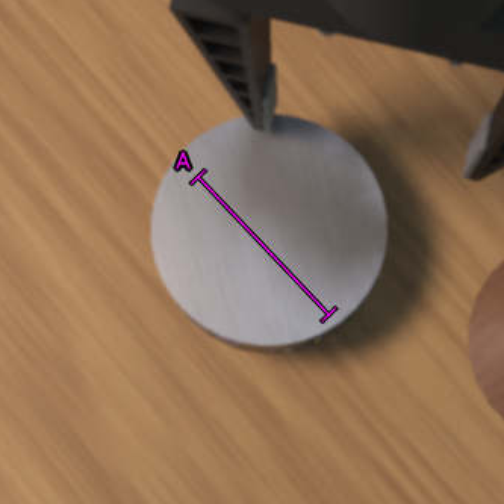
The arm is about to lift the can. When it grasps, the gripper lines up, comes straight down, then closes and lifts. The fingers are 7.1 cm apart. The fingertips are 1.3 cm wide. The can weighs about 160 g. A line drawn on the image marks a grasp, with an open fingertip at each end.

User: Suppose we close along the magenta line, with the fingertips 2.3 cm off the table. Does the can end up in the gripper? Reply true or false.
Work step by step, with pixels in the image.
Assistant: Open fingertips: (198, 176) and (328, 314)
Way in: a finger hits the can at (182, 178).
Answer: false
